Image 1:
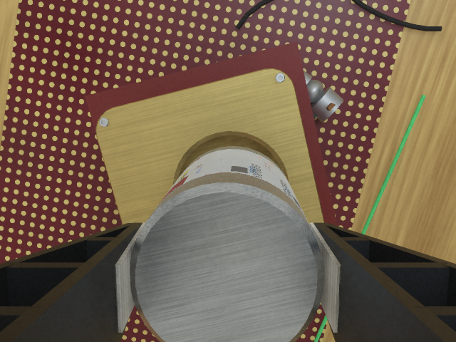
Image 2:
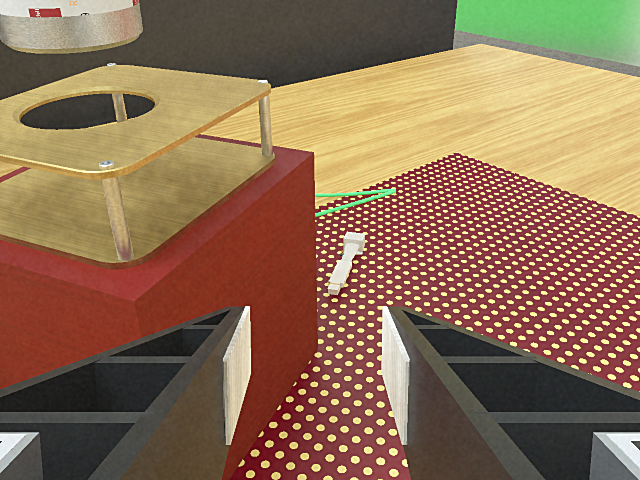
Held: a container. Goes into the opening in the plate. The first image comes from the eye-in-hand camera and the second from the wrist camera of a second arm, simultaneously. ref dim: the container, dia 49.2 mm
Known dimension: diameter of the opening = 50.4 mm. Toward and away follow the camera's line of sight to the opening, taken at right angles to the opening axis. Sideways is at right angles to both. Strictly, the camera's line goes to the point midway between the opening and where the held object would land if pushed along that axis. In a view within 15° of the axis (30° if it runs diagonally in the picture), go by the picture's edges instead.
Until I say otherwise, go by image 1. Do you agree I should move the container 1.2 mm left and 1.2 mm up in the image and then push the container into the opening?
Yes. It's already straight, so go ahead.
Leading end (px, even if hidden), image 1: (233, 204)
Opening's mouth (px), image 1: (230, 189)
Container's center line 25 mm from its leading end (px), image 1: (231, 220)
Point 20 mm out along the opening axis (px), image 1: (230, 198)
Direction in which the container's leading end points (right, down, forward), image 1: [0.03, -0.17, 0.99]
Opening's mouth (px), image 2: (88, 105)
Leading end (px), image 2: (75, 38)
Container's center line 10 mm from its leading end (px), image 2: (69, 10)
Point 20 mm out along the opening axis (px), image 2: (76, 52)
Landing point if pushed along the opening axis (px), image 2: (89, 104)
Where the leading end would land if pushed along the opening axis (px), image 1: (233, 191)
